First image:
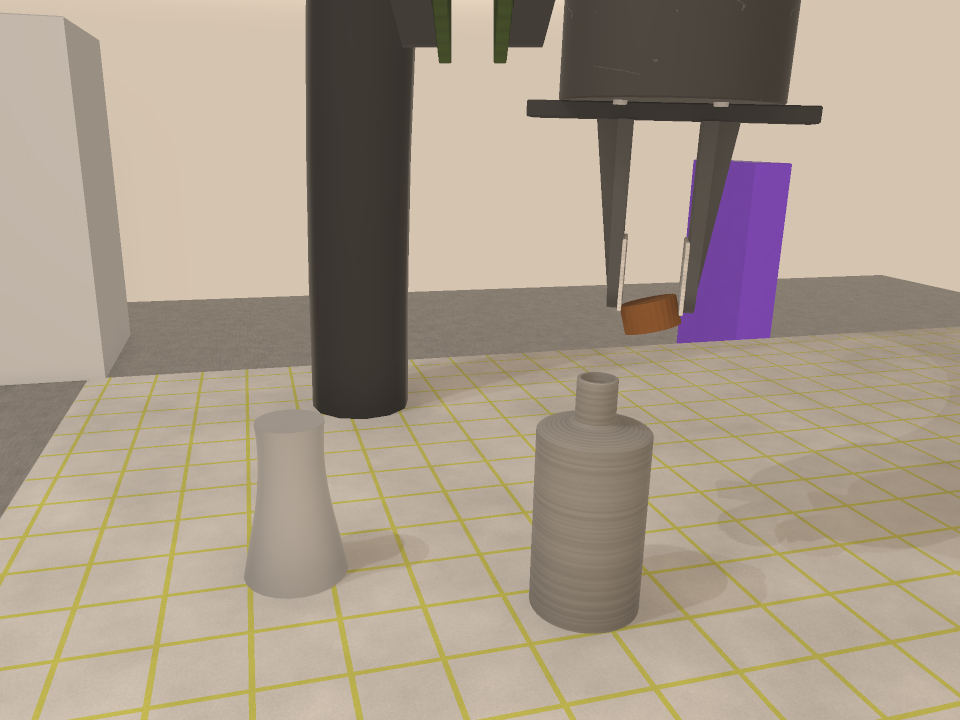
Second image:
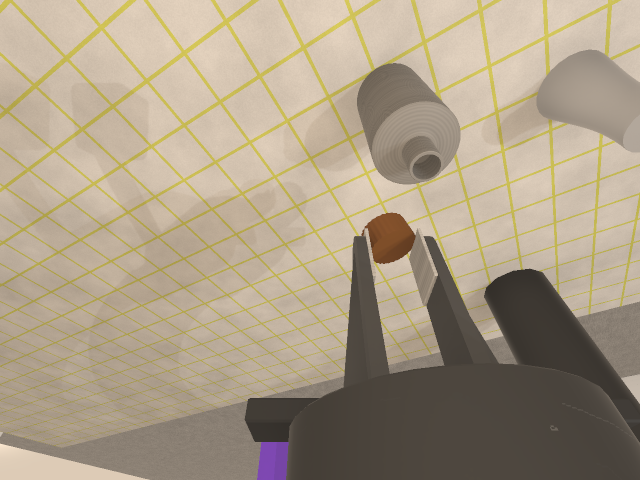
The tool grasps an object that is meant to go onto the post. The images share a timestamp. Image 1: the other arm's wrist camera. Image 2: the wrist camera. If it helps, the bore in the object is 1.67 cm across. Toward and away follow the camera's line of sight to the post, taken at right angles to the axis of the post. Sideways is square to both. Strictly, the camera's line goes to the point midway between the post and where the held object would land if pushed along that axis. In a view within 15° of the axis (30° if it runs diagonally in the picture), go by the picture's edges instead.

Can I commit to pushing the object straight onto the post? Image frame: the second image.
Not yet. Swing the object's tail end 12° to the left and 11° nearer to the camera, pivoting on its leading end. Shift the object 28.2 mm to the right and 14.1 mm nearer to the camera. Then push it straight on.
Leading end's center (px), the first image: (652, 328)
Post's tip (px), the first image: (597, 377)
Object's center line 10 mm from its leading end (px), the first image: (648, 303)
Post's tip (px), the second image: (426, 167)
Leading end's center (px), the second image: (382, 230)
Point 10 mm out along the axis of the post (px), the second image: (432, 178)
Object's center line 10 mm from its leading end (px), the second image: (392, 245)
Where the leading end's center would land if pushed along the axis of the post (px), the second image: (378, 212)
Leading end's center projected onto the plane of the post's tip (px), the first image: (650, 363)
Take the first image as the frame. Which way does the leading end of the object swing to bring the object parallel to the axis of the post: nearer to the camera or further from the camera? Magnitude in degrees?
5° further
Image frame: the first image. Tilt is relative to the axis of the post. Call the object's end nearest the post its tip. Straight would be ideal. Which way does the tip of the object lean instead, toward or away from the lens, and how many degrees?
Toward the lens, 5°
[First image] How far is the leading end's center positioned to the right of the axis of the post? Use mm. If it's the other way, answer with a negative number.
+19.3
